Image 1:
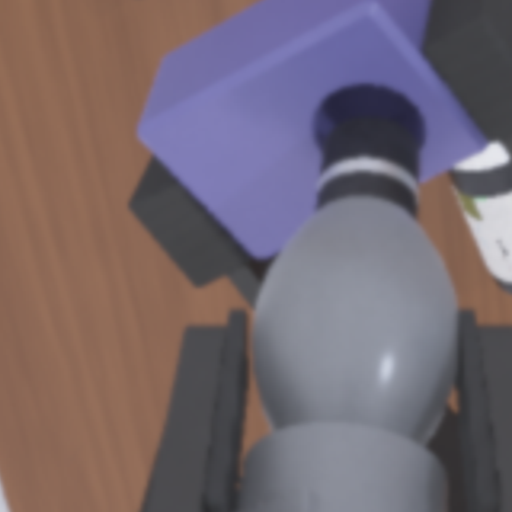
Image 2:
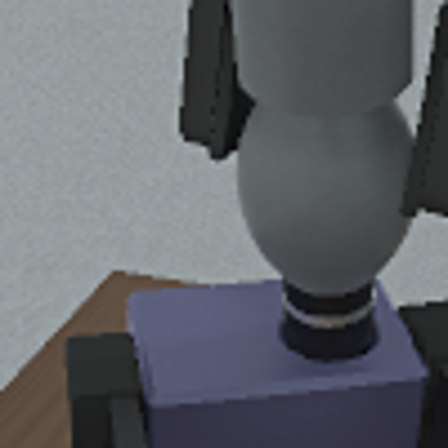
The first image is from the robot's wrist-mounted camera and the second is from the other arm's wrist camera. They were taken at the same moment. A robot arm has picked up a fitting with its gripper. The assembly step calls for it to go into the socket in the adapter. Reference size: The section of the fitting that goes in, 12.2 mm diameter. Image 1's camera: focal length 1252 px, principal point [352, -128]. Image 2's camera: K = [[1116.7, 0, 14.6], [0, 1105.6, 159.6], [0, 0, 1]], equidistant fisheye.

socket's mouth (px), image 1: [368, 129]
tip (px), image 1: [372, 147]
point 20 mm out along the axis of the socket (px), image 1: [356, 247]
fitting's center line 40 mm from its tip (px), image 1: [345, 463]
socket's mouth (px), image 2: [329, 330]
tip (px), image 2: [328, 332]
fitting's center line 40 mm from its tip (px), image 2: [326, 77]
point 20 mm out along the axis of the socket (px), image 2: [338, 202]
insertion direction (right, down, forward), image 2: [0.08, 0.90, 0.43]
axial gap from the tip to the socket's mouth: 1.1 mm
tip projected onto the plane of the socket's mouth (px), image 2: [327, 338]
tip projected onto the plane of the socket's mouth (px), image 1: [372, 142]
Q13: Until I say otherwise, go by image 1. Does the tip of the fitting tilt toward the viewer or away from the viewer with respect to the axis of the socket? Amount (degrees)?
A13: toward, 10°
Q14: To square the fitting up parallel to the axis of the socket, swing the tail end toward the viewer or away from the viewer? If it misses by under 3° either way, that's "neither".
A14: toward
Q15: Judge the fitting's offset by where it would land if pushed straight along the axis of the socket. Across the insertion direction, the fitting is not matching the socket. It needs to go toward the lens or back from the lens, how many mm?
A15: Toward the lens, 1.9 mm.
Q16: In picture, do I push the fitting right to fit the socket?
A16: No
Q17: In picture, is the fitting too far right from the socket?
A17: Yes
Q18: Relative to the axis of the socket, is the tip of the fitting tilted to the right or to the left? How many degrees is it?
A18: left, 1°
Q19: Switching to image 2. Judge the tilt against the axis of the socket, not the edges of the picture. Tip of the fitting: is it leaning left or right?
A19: Right.
